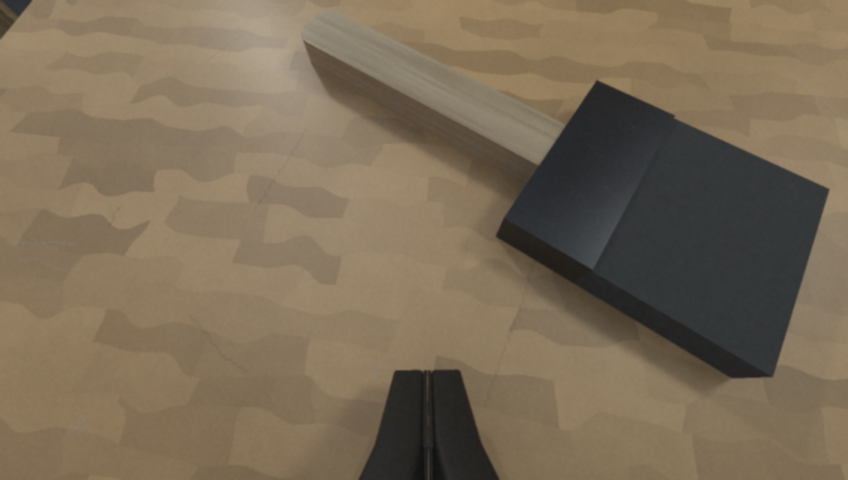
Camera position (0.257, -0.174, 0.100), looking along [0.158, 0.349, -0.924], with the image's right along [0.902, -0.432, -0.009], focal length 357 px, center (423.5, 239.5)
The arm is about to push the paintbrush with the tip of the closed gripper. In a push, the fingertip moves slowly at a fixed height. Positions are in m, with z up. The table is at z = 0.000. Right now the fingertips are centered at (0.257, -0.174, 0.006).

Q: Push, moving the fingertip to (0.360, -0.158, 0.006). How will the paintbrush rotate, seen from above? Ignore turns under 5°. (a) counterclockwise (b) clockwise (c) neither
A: a
